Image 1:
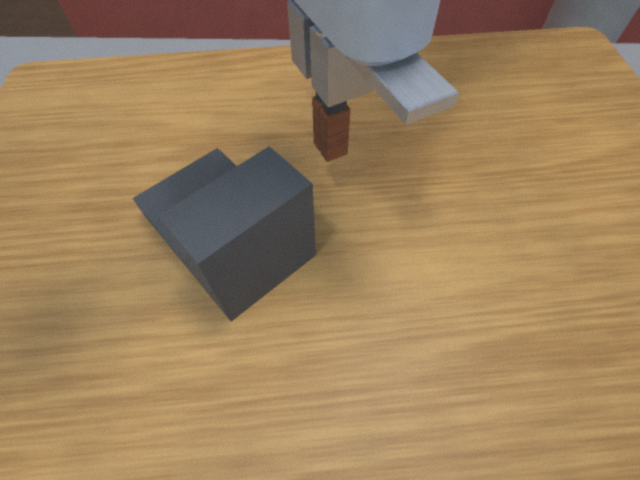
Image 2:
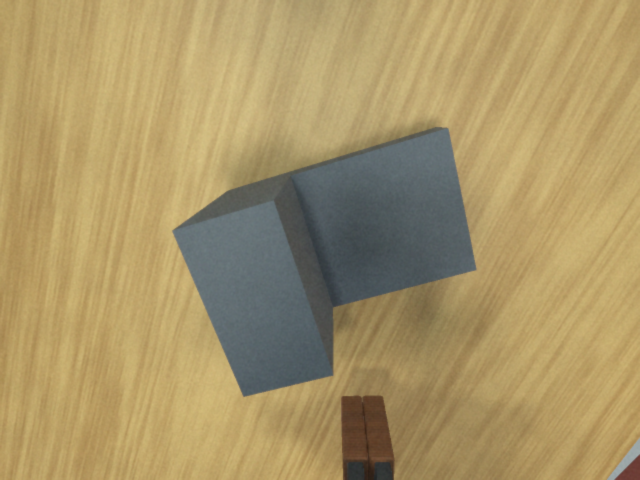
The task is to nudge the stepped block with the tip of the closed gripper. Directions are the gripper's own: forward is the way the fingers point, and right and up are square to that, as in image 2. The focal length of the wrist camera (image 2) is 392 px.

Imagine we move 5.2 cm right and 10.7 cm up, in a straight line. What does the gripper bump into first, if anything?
Nothing
